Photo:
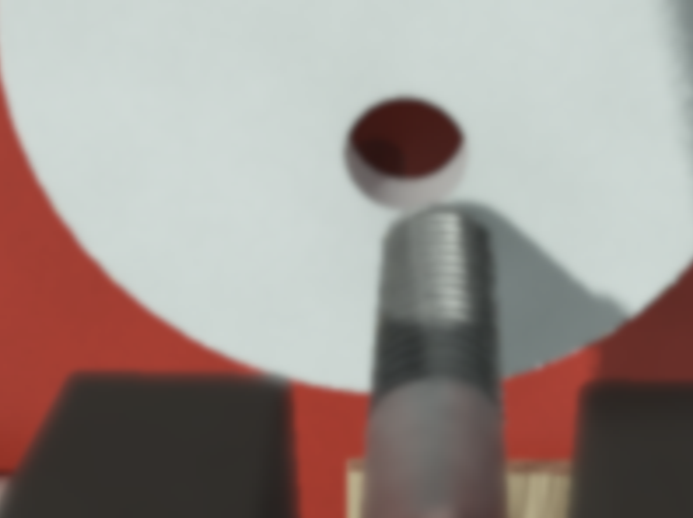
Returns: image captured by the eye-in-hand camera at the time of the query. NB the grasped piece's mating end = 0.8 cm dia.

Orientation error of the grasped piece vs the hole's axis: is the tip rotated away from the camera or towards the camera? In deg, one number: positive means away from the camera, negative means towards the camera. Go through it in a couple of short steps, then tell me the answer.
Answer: Tip at (438, 250)
20 mm back along its center line: (435, 432)
If it were straight, that would be at (441, 423)
The difference has a component of 9.2 px away from the camera
At about 14.26 px/mm, that's 9.2 / 14.26 = 0.6 mm
Its back end leans asin(0.6 / 20) = 2° that way, so its tip points towards the camera
=> -2
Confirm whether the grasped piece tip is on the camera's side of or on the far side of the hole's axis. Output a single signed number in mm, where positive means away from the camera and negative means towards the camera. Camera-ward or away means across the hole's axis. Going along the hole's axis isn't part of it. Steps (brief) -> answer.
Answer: Tip at (438, 250), hole at (406, 155)
Gap along the axis ≈ 2.8 mm
Pushed straight in, it lands at (438, 231)
Its miss has a component of 75.6 px away from the camera
Scale that way ≈ 13.16 px/mm
Offset = 75.6 / 13.16 = 5.7 mm
=> 5.7
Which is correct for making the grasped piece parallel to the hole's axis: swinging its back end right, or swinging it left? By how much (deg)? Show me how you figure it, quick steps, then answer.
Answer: Tip at (438, 250)
20 mm back along its center line: (435, 432)
If it were straight, that would be at (441, 423)
The difference has a component of 5.9 px left
At about 17.71 px/mm, that's 5.9 / 17.71 = 0.3 mm
Its back end leans asin(0.3 / 20) = 1° that way, so its tip points right
=> 1 degree right
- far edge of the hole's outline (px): (406, 211)
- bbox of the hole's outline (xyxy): [343, 96, 468, 211]
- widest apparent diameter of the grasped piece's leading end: 112 px
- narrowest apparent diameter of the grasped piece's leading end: 96 px
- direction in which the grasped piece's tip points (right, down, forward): [-0.02, -0.60, 0.80]
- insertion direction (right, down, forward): [-0.03, -0.58, 0.82]
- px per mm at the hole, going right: 14.8
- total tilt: 2 degrees
